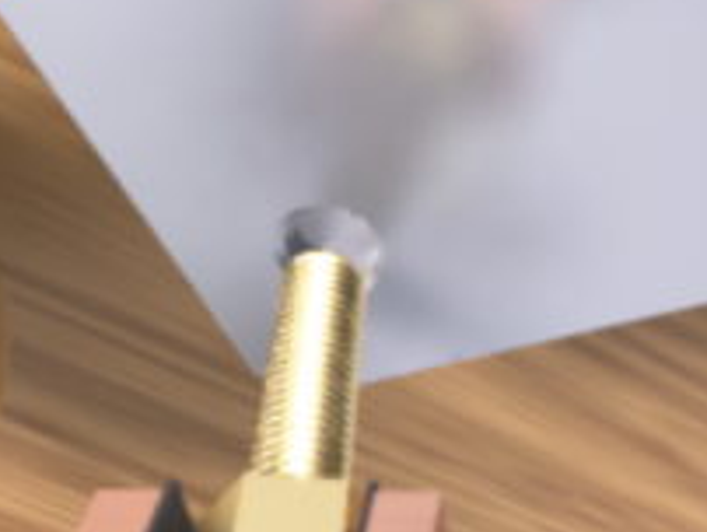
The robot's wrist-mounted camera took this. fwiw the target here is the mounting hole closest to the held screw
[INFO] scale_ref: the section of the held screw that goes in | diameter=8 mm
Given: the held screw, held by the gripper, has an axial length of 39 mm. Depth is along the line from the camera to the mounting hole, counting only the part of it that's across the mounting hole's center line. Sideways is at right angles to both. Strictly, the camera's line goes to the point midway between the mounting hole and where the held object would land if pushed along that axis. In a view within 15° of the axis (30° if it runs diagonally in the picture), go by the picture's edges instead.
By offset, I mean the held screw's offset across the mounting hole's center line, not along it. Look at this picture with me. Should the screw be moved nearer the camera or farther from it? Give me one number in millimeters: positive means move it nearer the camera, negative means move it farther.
+1.3 mm

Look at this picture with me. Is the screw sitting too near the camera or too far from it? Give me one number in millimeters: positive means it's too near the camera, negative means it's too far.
-1.3 mm

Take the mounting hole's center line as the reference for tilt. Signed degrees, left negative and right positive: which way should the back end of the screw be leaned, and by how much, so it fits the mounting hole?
-6°

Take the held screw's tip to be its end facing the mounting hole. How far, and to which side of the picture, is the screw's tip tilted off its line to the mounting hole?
6° to the left

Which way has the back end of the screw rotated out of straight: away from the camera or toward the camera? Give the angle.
Toward the camera, 3°

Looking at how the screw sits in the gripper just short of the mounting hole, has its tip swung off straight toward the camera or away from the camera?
Its tip has swung 3° away from the camera.
